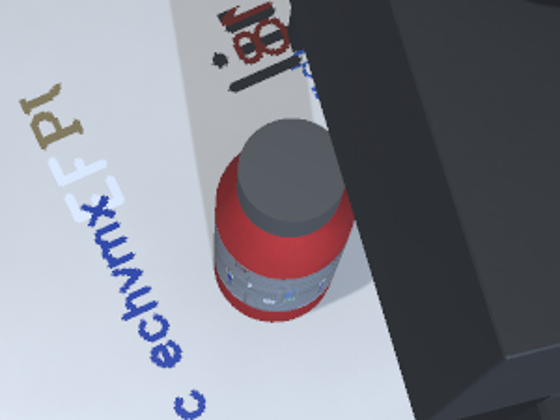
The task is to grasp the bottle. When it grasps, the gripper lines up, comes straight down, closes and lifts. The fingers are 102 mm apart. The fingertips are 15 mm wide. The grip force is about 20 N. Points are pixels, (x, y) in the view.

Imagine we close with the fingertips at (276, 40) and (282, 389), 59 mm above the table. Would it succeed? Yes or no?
Yes
